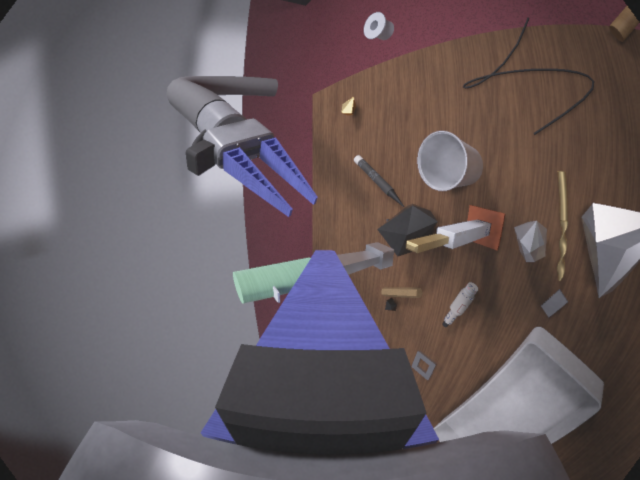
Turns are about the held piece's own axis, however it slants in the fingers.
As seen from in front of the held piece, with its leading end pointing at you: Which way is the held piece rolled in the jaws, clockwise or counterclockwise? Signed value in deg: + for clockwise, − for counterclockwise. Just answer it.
0
